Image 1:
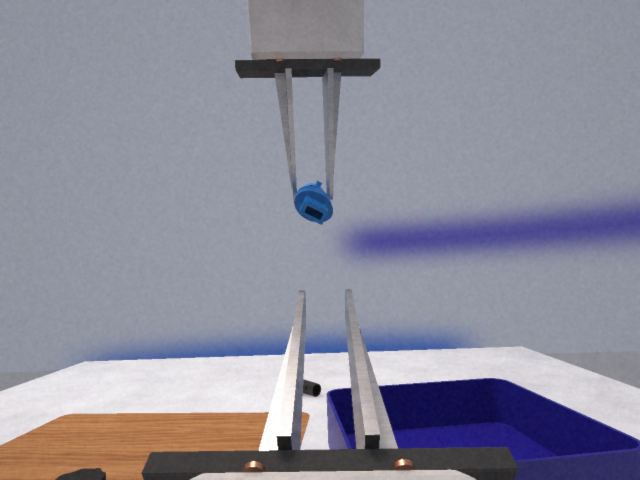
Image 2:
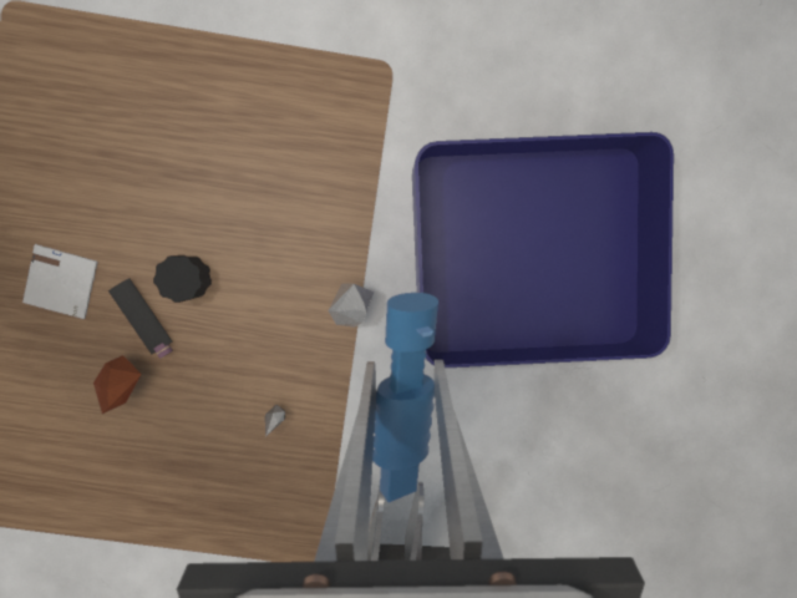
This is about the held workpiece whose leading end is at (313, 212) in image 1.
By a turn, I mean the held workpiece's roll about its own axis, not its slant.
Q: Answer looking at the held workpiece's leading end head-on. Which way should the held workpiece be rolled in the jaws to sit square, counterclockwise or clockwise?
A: Counterclockwise

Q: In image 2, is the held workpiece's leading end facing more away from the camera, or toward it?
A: Away
